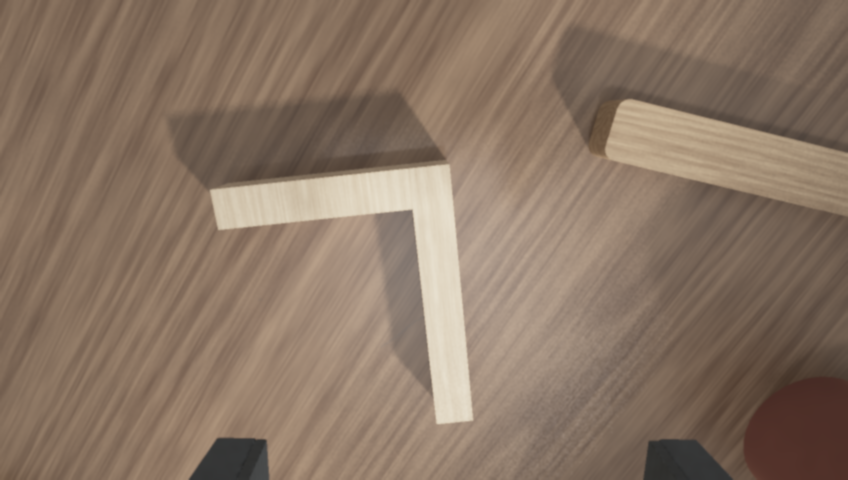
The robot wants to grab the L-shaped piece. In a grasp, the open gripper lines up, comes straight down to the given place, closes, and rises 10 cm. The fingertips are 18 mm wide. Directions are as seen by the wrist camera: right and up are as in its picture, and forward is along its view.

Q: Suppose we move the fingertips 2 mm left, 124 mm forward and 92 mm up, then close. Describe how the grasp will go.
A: A finger catches its edge, and pushes it aside.
